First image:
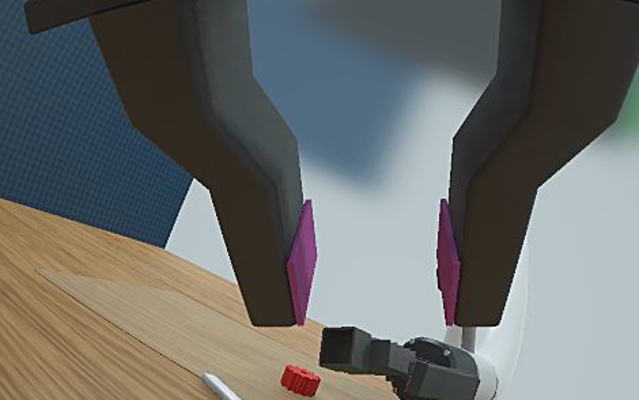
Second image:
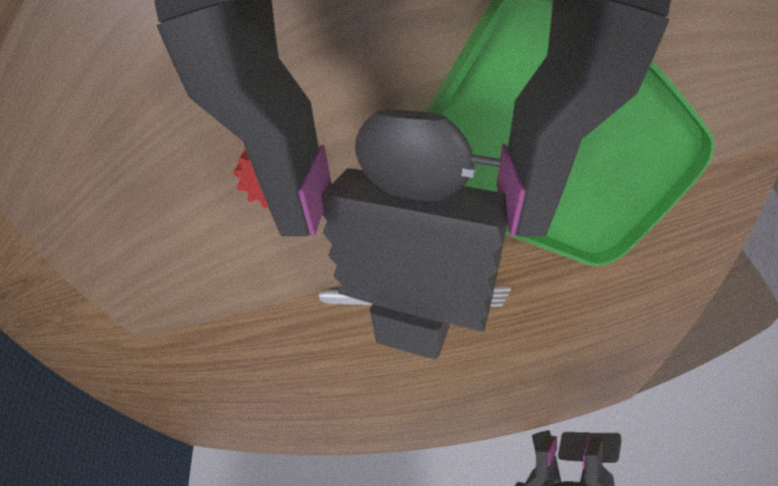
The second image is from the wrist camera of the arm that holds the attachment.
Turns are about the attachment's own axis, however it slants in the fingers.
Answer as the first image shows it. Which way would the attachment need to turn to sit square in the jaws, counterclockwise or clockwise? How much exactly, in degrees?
18° clockwise
